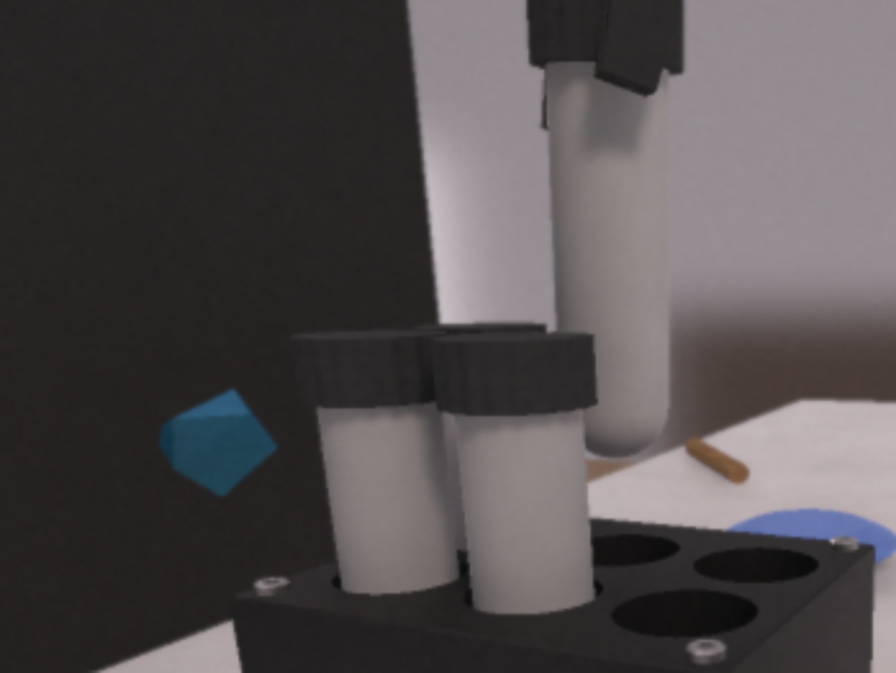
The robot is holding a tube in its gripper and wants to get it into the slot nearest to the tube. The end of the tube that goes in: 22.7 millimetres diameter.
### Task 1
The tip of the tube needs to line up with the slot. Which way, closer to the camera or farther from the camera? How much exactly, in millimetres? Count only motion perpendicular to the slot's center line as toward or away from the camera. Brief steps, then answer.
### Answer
Tip at [615, 456], slot at [620, 549]
Gap along the axis ≈ 21.0 mm
Pushed straight in, it lands at [620, 551]
Its miss has a component of 2.0 px closer to the camera
Scale that way ≈ 1.2 px/mm
Offset = 2.0 / 1.2 = 1.7 mm
=> 1.7 mm farther
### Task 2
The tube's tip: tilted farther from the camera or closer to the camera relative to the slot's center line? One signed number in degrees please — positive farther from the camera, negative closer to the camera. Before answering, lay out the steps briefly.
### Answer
If it were straight, the tube would be seen about 80° from end-on
It's seen about 75° from end-on
Its top leans 80 - 75 = 5° closer to the camera, so its tip points farther from the camera
=> +5
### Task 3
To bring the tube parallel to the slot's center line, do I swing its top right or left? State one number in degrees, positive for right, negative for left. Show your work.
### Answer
Tip at [615, 456]
50 mm back along its center line: [610, 203]
If it were straight, that would be at [601, 204]
The difference has a component of 8.3 px right
At about 5.17 px/mm, that's 8.3 / 5.17 = 1.6 mm
Its top leans asin(1.6 / 50) = 2° that way, so its tip points left
=> -2
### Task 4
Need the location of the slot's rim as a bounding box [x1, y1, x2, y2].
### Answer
[560, 534, 680, 566]
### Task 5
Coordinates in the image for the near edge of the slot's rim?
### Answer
[621, 566]
